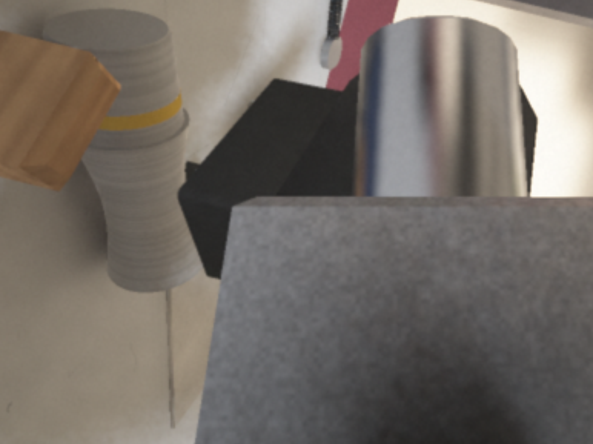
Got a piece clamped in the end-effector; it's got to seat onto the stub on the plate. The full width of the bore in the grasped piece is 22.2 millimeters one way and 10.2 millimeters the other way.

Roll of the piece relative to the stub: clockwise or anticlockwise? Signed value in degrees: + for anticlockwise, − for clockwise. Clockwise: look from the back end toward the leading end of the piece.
-24
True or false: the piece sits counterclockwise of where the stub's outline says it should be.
False.
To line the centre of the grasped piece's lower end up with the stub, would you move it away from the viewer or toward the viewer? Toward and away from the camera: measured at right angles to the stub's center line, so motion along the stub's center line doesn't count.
Toward
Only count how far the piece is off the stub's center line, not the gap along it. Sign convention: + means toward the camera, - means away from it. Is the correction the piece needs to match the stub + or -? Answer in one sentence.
The correction is +.
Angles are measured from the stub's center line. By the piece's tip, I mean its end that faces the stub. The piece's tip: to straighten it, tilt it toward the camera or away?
Toward, by 3°.
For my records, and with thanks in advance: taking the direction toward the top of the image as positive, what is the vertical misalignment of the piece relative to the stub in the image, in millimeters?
-1 mm
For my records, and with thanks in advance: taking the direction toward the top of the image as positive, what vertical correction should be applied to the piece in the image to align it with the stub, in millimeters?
+1 mm
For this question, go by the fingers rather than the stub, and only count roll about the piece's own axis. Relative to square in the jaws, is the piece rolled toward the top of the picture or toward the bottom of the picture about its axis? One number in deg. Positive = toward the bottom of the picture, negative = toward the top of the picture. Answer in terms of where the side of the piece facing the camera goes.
-25
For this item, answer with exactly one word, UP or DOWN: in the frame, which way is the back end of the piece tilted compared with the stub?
UP
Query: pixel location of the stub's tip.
(86, 124)
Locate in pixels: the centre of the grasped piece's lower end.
(242, 171)
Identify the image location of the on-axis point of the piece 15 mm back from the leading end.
(326, 189)
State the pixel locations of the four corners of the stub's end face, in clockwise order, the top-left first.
(102, 71), (120, 90), (69, 179), (46, 164)
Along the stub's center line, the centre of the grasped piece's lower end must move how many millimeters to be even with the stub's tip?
26 mm
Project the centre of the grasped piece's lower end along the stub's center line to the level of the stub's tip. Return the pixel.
(98, 136)
